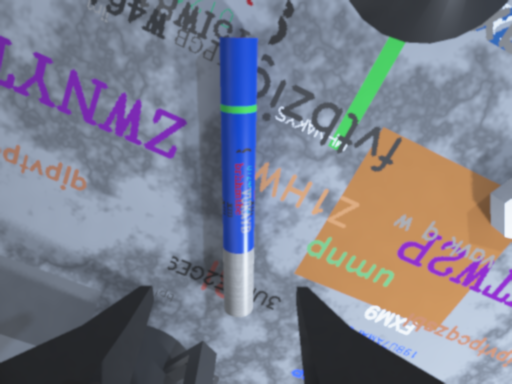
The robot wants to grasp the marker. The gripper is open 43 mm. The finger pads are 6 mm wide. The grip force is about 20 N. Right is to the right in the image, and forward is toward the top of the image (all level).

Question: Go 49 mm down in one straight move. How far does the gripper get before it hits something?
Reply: All the way
